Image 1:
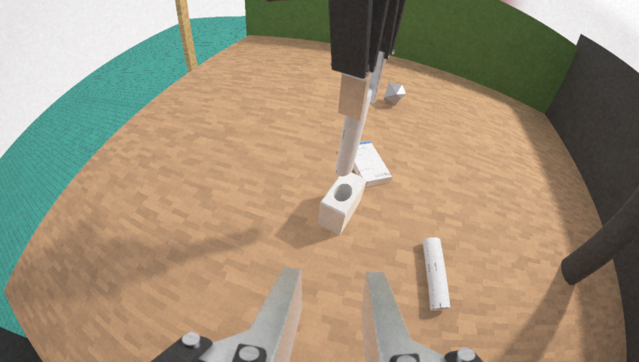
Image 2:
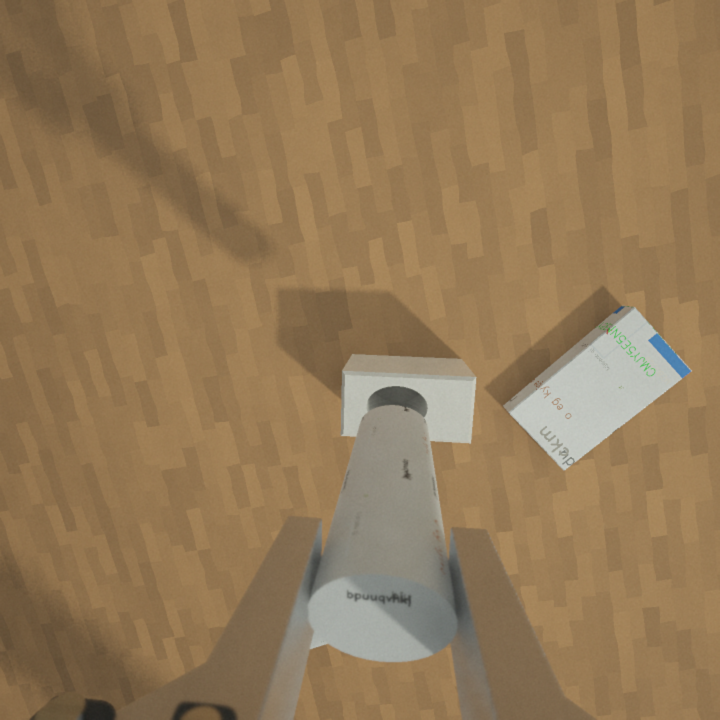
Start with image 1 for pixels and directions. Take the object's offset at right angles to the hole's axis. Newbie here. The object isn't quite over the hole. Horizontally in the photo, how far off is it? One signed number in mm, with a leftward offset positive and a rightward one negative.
+4.5 mm
